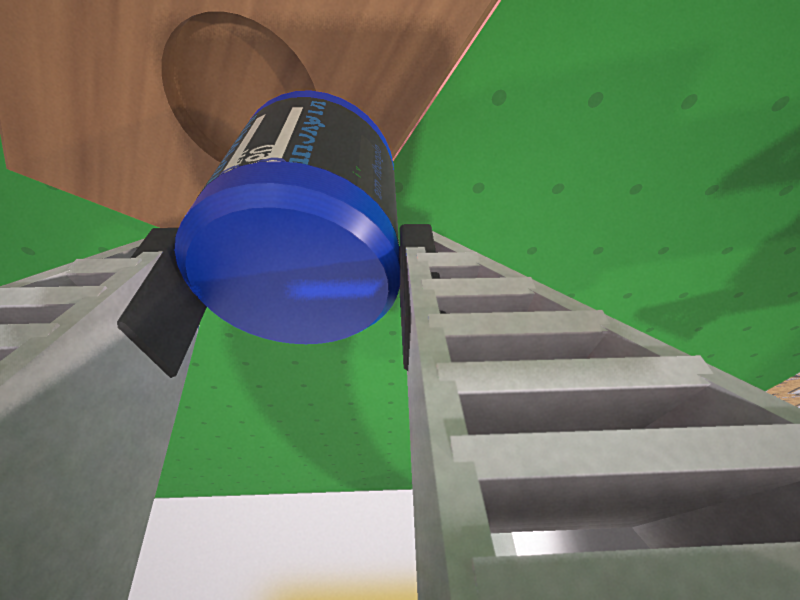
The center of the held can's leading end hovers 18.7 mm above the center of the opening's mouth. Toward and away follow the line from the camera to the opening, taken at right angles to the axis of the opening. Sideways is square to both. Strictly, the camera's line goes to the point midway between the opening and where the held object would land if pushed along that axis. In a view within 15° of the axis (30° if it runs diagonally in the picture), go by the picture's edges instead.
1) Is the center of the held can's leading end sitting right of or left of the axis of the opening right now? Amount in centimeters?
Right, 1.98 cm

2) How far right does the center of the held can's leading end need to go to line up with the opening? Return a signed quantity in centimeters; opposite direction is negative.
-1.98
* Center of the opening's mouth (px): (245, 107)
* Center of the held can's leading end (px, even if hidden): (321, 169)
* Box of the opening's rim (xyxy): [161, 11, 320, 175]
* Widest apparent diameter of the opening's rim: 185 px
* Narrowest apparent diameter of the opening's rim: 134 px
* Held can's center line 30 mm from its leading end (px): (300, 257)
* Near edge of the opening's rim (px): (273, 32)
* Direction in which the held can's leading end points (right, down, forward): [-0.04, -0.74, 0.68]
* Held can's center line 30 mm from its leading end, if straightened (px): (299, 257)
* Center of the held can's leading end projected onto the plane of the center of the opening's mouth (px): (329, 134)
